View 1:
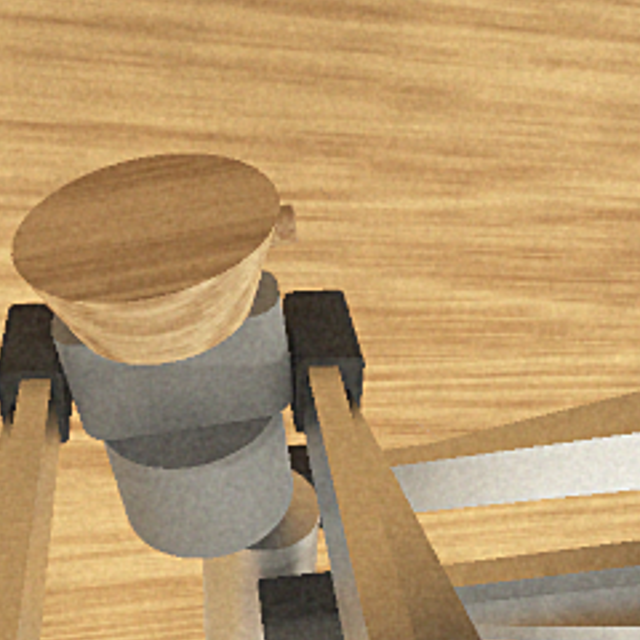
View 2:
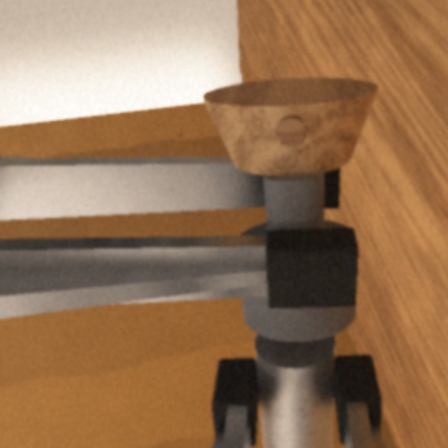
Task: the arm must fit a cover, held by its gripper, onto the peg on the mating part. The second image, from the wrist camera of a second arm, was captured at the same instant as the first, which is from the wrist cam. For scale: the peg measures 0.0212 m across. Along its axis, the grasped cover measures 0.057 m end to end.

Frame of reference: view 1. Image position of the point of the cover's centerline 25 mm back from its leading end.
[183, 387]
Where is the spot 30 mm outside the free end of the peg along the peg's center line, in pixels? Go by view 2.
[292, 242]
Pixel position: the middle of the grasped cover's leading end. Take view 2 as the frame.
[299, 313]
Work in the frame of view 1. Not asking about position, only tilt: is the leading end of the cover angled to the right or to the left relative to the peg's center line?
Right
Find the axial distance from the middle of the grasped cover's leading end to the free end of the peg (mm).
2
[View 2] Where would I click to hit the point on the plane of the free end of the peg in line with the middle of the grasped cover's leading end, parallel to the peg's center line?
[300, 320]
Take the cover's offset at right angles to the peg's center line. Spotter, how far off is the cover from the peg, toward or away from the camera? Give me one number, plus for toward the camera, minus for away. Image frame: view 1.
-1 mm
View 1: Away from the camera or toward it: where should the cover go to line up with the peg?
Toward it
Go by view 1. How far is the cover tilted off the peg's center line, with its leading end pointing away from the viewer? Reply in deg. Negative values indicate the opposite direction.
+2
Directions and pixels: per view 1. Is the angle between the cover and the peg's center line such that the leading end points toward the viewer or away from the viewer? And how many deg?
2 degrees away
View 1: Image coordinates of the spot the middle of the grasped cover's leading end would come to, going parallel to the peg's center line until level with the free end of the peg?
[208, 500]
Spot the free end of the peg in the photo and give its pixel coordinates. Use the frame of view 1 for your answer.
[260, 504]
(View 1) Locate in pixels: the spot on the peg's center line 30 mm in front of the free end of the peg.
[262, 373]
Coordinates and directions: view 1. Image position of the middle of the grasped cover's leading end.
[208, 490]
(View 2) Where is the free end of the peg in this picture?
[294, 341]
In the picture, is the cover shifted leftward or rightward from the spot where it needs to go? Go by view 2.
It's shifted rightward.
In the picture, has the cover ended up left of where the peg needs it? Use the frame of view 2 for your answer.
No
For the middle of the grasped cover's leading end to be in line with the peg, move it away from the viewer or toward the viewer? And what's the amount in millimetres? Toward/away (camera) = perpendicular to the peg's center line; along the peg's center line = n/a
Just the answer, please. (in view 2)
9 mm toward
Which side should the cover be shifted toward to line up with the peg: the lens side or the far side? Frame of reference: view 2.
the lens side
